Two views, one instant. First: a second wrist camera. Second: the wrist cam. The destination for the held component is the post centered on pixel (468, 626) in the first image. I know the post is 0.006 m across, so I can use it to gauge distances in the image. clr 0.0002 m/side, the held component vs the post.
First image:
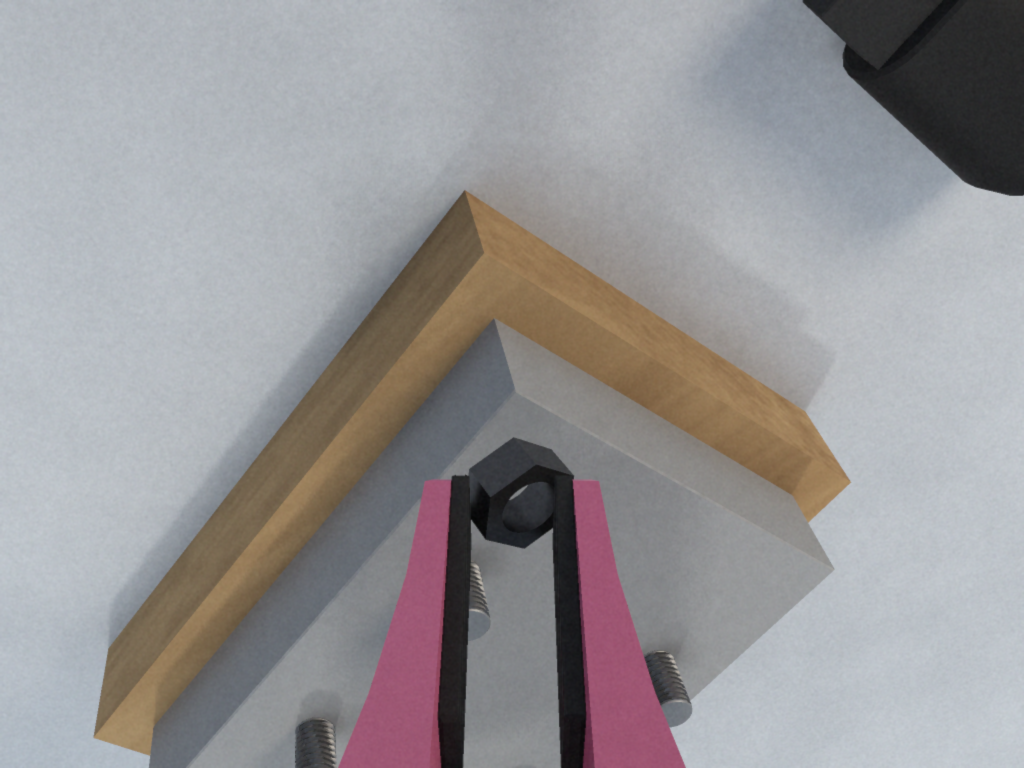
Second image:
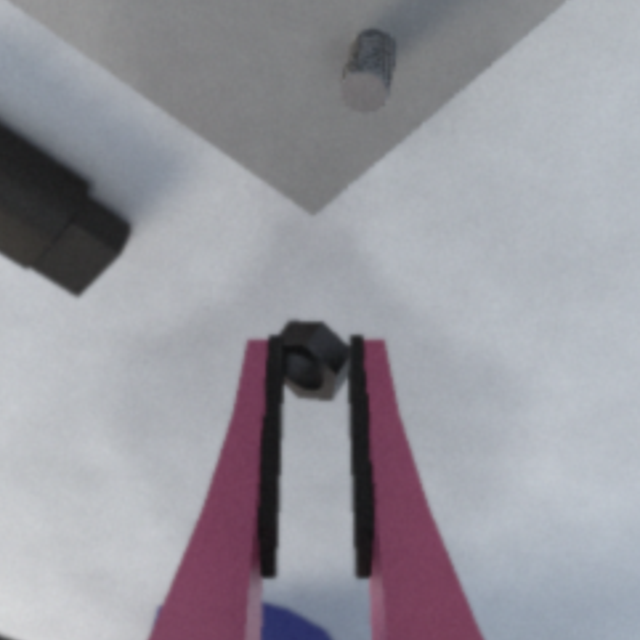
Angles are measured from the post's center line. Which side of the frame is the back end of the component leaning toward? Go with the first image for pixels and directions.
Right
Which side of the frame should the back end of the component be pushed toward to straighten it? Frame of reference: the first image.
Left
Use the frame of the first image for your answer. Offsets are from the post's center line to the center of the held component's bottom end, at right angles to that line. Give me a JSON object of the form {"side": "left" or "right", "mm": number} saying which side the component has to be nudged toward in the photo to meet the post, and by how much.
{"side": "left", "mm": 7.9}
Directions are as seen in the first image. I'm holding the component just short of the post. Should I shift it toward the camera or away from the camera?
I should shift it away from the camera.
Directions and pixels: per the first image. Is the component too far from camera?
No
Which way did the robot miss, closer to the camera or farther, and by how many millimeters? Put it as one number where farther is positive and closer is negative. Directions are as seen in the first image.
-32.2 mm
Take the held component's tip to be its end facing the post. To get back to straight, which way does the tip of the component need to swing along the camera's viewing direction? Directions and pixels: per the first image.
Away from the camera
